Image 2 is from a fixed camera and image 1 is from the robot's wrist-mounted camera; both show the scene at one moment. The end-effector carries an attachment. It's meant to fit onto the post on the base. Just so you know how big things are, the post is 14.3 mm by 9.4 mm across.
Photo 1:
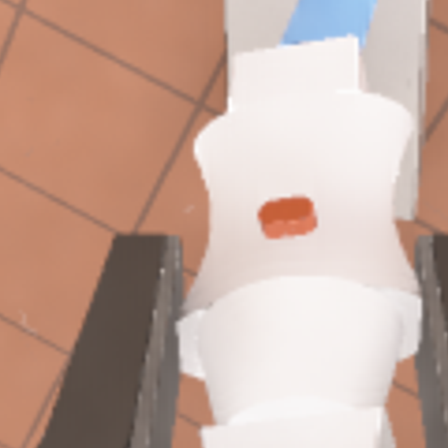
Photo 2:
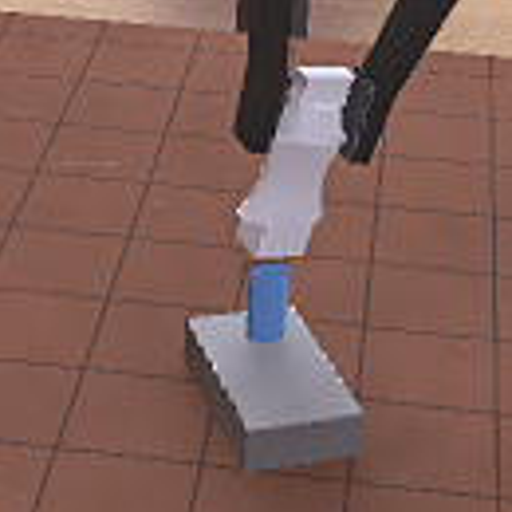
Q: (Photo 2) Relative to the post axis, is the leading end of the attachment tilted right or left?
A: left
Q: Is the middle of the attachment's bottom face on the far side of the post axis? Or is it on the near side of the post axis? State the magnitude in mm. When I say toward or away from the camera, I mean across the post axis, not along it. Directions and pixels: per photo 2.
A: far side, 2 mm
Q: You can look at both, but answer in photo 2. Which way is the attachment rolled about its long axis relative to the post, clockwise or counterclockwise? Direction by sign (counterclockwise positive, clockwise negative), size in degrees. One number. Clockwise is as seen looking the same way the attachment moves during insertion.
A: 11.2
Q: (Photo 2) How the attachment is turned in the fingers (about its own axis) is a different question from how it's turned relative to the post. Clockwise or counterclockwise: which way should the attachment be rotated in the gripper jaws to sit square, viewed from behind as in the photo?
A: Clockwise
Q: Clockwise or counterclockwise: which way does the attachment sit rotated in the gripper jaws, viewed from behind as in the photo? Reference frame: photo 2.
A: Counterclockwise
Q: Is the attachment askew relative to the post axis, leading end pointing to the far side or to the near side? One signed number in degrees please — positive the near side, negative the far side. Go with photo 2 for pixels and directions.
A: -0.7
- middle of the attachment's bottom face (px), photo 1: (303, 81)
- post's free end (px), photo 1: (314, 65)
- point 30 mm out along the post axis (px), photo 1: (272, 182)
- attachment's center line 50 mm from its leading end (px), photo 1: (298, 374)
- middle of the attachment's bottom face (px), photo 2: (269, 245)
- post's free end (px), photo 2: (270, 271)
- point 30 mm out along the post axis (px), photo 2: (275, 193)
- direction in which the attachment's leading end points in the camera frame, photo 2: [-0.25, 0.82, 0.52]
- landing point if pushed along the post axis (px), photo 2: (267, 267)
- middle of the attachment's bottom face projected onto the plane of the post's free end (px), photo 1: (314, 52)
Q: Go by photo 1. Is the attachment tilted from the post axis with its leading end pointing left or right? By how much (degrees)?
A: left, 12.3 degrees
